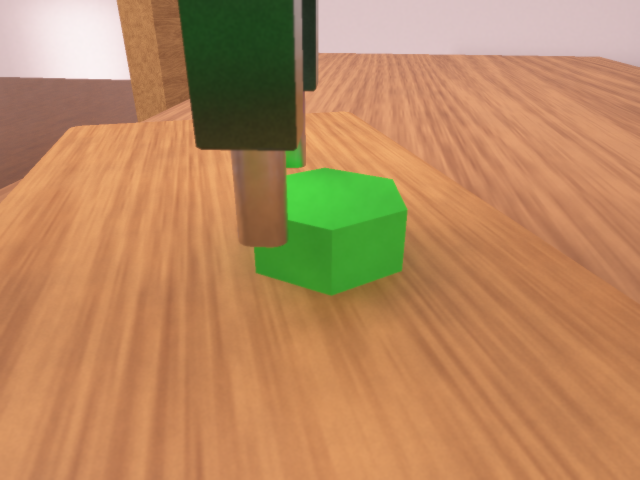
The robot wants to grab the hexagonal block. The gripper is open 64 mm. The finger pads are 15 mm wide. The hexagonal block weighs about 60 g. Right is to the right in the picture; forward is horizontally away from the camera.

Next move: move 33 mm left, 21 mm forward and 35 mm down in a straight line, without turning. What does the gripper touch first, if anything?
The table
